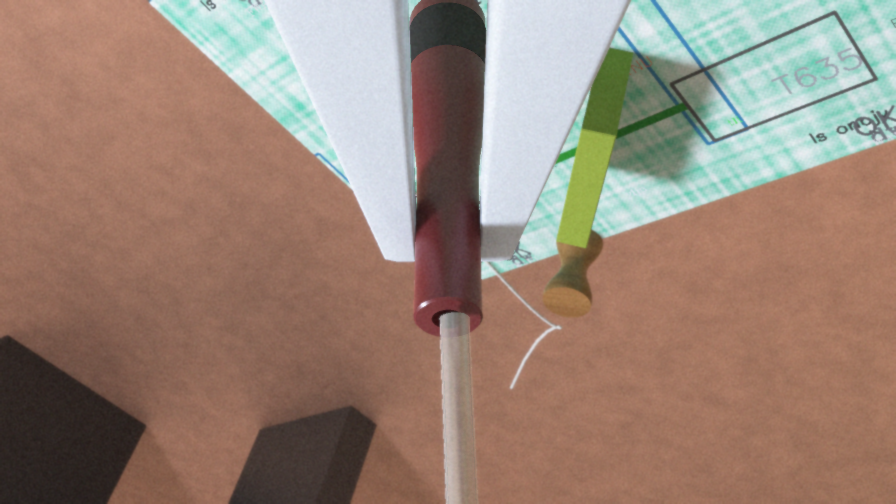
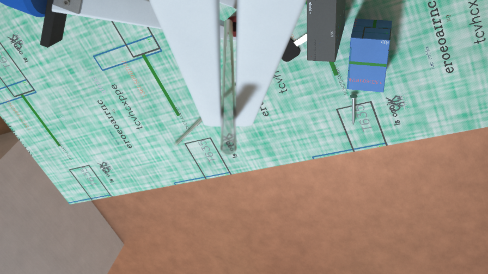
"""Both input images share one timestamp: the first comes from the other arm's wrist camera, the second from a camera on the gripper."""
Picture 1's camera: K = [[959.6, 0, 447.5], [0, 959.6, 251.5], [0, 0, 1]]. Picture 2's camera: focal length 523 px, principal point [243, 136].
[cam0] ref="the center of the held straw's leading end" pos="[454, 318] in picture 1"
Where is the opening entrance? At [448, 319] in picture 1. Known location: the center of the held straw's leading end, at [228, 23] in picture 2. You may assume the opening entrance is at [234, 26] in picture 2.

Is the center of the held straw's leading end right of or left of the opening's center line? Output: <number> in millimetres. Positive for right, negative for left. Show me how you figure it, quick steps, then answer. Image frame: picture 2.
Tip at [228, 23], opening at [234, 26]
Gap along the axis ≈ 2.4 mm
Pushed straight in, it lands at [229, 22]
Its miss has a component of 5.3 px left
Scale that way ≈ 1.73 px/mm
Offset = 5.3 / 1.73 = 3.1 mm
Final answer: -3.1

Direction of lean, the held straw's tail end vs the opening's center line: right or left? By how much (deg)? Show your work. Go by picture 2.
Tip at [228, 23]
50 mm back along its center line: [228, 48]
If it were straight, that would be at [206, 44]
The difference has a component of 21.3 px right
At about 2.05 px/mm, that's 21.3 / 2.05 = 10.4 mm
Its tail end leans asin(10.4 / 50) = 12° that way, so its tip points left
Final answer: Right, 12 deg

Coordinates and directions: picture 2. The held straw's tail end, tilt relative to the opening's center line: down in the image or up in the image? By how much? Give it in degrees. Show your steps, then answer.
Tip at [228, 23]
50 mm back along its center line: [228, 48]
If it were straight, that would be at [206, 44]
The difference has a component of 3.8 px down in the image
At about 2.07 px/mm, that's 3.8 / 2.07 = 1.8 mm
Its tail end leans asin(1.8 / 50) = 2° that way, so its tip points up in the image
Final answer: Down, 2 deg

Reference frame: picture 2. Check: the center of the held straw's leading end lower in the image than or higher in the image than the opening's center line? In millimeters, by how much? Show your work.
Tip at [228, 23], opening at [234, 26]
Gap along the axis ≈ 2.4 mm
Pushed straight in, it lands at [229, 22]
Its miss has a component of 3.9 px up in the image
Scale that way ≈ 1.77 px/mm
Offset = 3.9 / 1.77 = 2.2 mm
Final answer: Higher, 2.2 mm
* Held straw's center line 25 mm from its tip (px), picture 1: [460, 468]
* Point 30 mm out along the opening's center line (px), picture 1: [448, 482]
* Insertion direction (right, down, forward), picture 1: [0.00, -0.78, 0.63]
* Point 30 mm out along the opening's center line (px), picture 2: [222, 38]
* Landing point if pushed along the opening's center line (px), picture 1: [454, 306]
